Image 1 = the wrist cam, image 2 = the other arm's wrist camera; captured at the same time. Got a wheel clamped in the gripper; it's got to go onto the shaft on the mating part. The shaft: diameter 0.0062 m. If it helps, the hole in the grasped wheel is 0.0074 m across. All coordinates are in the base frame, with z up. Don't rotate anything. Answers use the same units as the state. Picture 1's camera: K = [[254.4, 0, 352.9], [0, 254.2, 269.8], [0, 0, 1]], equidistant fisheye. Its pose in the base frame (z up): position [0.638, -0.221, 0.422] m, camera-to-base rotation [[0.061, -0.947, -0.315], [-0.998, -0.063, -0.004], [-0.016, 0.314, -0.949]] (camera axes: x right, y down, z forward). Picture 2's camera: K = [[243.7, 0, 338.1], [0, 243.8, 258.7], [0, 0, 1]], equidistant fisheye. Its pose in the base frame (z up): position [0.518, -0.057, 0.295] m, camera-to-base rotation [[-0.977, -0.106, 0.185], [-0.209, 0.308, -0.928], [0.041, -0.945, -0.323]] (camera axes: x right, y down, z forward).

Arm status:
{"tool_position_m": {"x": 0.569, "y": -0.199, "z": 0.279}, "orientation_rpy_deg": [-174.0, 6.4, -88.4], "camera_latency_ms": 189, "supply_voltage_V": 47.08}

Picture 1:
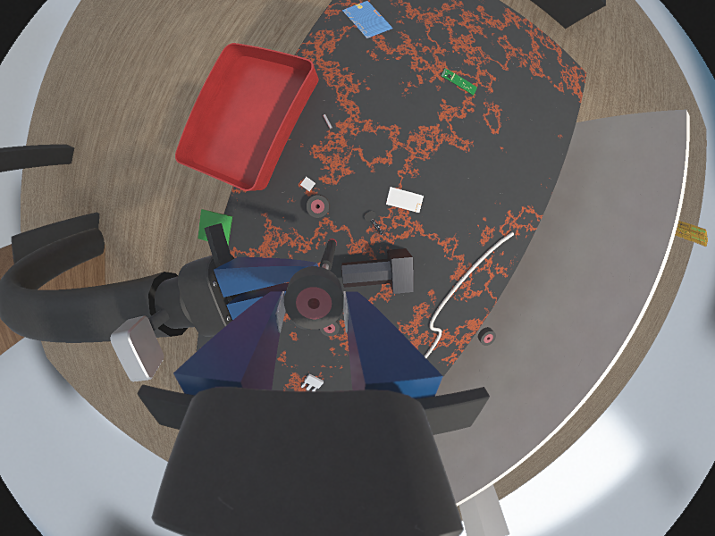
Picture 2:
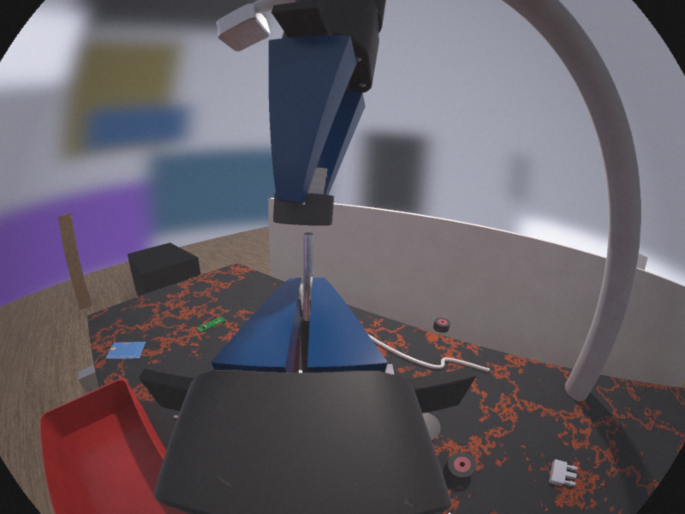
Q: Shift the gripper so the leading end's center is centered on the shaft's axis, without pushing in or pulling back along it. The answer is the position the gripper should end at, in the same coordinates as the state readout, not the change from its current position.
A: {"x": 0.565, "y": -0.201, "z": 0.279}
